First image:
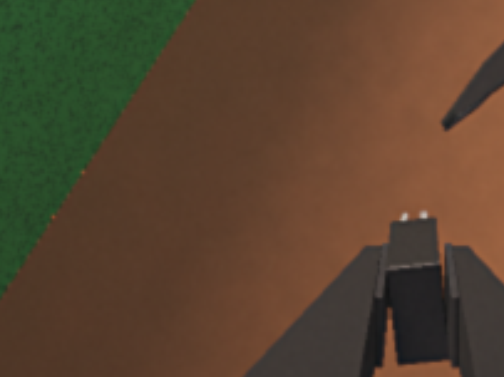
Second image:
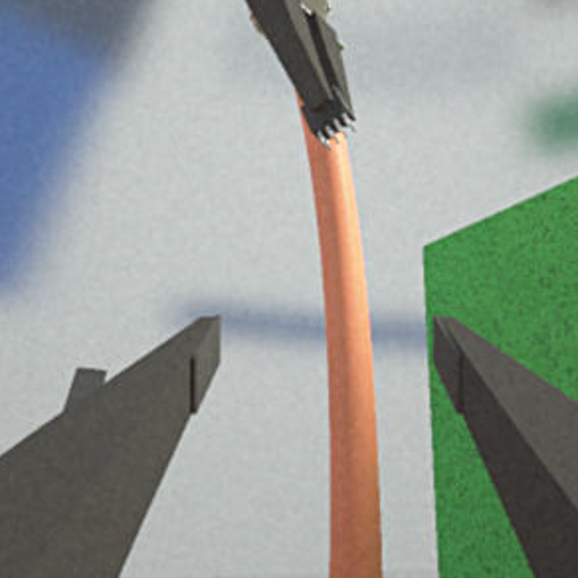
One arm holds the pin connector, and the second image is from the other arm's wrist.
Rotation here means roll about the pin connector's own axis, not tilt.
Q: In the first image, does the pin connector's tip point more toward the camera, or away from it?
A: away
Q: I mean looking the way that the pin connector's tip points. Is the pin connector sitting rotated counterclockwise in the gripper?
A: yes
